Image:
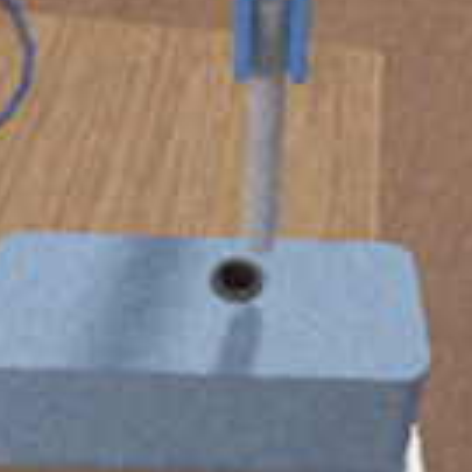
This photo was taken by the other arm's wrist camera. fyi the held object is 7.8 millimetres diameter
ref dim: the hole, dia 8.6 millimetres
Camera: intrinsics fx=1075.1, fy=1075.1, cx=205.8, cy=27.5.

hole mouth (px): (237,276)
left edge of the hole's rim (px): (219,275)
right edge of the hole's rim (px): (255,278)
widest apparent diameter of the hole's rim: 36 px
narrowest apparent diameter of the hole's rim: 28 px
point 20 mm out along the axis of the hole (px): (240,218)
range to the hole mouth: 26.2 cm
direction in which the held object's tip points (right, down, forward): [-0.01, 0.86, 0.51]
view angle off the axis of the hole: 41°
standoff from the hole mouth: 10.8 mm
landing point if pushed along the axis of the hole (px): (258,278)
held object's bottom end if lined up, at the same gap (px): (238,245)
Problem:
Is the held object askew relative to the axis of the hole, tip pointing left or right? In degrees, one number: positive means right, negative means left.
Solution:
1
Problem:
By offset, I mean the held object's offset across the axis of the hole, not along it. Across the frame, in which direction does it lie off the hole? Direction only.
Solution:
right
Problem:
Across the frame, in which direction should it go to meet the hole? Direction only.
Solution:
left
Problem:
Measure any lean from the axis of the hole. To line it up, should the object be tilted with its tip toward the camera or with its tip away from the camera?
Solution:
Tilt it 6° with its tip away from the camera.
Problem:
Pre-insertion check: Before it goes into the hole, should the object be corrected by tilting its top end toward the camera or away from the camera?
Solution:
Its top end should be tilted 6° toward the camera.
